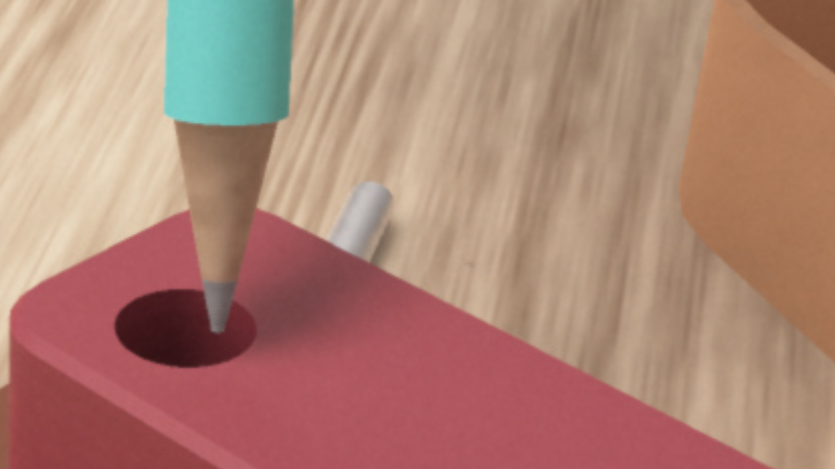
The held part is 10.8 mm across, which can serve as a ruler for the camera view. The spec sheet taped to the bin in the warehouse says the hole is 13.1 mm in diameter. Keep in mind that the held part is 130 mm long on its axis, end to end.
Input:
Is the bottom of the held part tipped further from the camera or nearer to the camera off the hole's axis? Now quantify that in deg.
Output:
18 deg nearer
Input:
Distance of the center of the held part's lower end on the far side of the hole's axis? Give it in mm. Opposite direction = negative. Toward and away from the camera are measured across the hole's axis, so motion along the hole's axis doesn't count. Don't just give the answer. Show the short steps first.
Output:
Bottom at (217, 330), hole at (185, 327)
Gap along the axis ≈ 3.0 mm
Pushed straight in, it lands at (216, 358)
Its miss has a component of 29.8 px nearer to the camera
Scale that way ≈ 6.14 px/mm
Offset = 29.8 / 6.14 = 4.9 mm
So: -4.9
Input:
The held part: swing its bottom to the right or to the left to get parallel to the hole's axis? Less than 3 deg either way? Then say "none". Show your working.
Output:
Bottom at (217, 330)
20 mm back along its center line: (226, 108)
If it were straight, that would be at (229, 133)
The difference has a component of 4.4 px to the left
At about 11.76 px/mm, that's 4.4 / 11.76 = 0.4 mm
Its upper end leans asin(0.4 / 20) = 1° that way, so its bottom points to the right
So: none
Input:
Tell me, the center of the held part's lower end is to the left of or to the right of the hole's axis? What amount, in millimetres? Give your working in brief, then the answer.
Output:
Bottom at (217, 330), hole at (185, 327)
Gap along the axis ≈ 3.0 mm
Pushed straight in, it lands at (216, 358)
Its miss has a component of 32.6 px to the right
Scale that way ≈ 11.04 px/mm
Offset = 32.6 / 11.04 = 3.0 mm
So: 3.0 mm right
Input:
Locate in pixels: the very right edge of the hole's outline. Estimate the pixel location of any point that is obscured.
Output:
(256, 330)
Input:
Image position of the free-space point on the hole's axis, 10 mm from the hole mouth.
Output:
(189, 234)
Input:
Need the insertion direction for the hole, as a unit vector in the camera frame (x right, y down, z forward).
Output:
[0.03, 0.80, 0.59]
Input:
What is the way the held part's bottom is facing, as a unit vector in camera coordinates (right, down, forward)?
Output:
[0.00, 0.95, 0.31]
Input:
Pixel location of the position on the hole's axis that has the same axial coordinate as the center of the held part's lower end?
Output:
(186, 299)
